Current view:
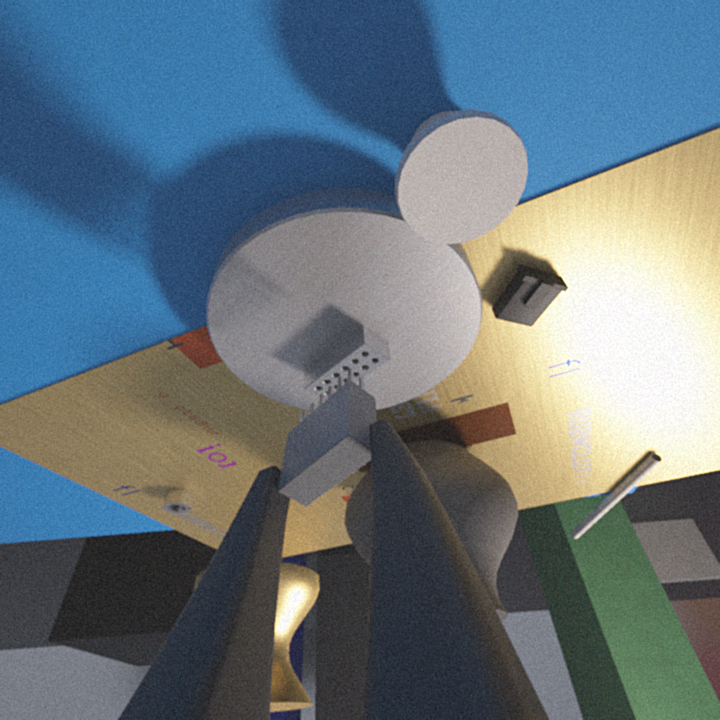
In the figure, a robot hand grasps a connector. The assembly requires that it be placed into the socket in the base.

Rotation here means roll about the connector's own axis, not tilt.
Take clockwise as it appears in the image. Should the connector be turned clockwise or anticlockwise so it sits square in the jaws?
Clockwise

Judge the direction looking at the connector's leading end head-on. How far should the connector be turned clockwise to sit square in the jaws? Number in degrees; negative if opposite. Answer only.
-17

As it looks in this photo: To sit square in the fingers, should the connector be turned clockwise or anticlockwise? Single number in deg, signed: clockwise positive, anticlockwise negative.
17
